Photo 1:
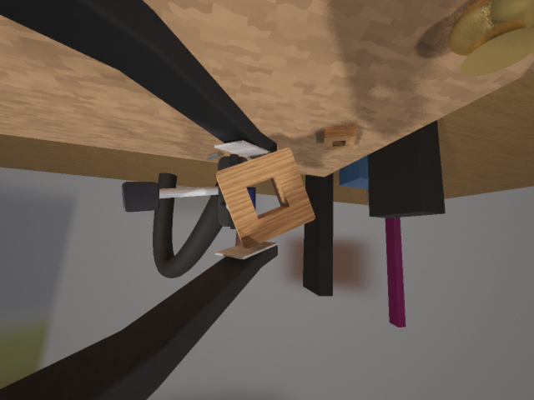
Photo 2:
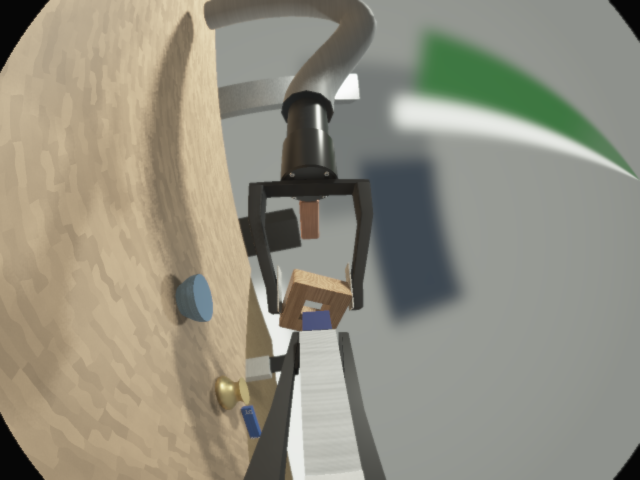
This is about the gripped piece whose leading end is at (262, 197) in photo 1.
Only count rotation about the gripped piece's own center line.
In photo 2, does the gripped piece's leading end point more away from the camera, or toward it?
toward

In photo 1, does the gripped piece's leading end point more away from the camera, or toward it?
away

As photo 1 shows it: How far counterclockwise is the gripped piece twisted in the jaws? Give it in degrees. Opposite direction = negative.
20
